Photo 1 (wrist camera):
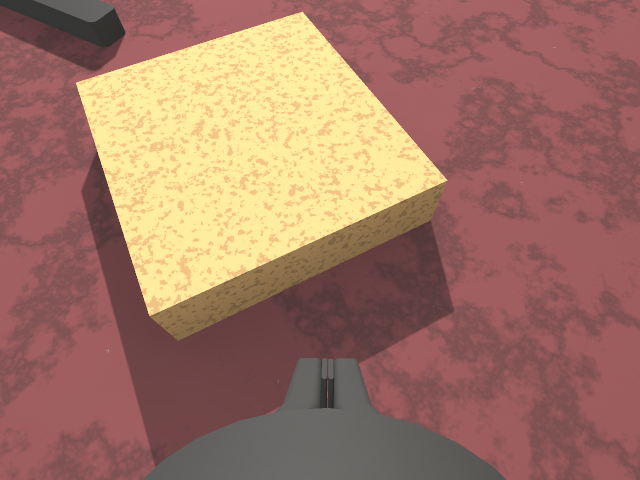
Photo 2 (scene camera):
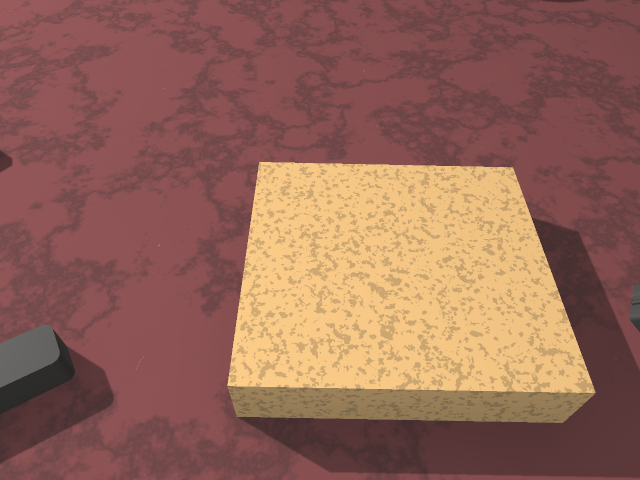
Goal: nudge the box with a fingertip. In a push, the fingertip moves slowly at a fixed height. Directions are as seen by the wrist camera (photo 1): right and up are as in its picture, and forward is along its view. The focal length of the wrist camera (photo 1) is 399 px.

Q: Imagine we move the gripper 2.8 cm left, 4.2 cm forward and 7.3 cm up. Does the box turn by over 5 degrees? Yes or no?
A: No

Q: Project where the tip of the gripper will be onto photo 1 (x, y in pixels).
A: (266, 192)

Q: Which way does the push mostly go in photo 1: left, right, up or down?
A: up

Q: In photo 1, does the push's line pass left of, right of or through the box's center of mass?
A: Through it

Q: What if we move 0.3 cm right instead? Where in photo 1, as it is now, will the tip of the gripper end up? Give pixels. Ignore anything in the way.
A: (336, 380)

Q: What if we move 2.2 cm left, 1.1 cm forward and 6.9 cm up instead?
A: (269, 194)
